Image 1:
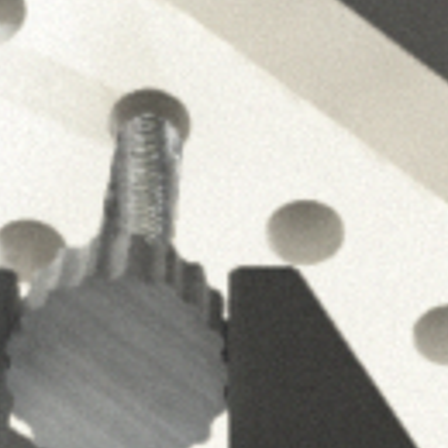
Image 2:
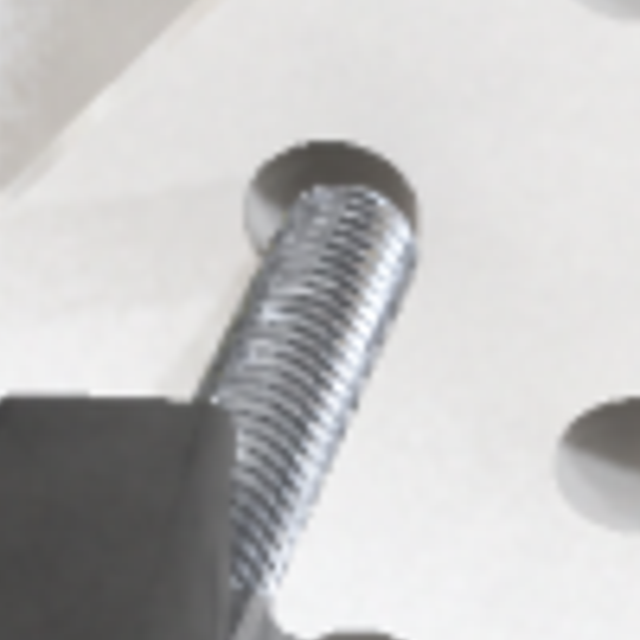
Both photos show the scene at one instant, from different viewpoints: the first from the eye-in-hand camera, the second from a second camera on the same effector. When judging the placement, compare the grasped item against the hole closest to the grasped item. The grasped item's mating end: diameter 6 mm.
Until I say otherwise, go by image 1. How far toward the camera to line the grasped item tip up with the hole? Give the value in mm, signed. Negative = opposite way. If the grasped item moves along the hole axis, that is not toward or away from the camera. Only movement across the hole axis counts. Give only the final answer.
0.9

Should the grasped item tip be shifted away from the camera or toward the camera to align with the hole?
Toward

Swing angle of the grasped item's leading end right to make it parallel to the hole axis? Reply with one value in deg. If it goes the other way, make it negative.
-1

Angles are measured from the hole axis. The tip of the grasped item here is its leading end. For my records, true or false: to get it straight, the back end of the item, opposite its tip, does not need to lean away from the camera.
False

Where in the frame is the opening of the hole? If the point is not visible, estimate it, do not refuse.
(149, 124)

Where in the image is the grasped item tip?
(149, 145)

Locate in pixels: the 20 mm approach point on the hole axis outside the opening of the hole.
(136, 267)

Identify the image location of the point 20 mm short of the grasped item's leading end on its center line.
(134, 254)

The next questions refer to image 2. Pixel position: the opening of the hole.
(331, 217)

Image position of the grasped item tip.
(350, 243)

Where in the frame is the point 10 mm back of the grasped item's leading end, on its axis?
(288, 373)

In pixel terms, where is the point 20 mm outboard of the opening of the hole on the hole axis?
(292, 499)

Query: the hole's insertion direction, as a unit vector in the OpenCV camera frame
[0.00, -0.59, 0.81]

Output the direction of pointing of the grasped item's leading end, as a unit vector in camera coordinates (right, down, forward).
[0.17, -0.57, 0.80]

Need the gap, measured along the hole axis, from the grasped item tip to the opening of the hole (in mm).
1.9

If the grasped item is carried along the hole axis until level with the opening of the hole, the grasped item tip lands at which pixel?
(353, 218)

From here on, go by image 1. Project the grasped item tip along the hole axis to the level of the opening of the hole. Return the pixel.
(150, 133)
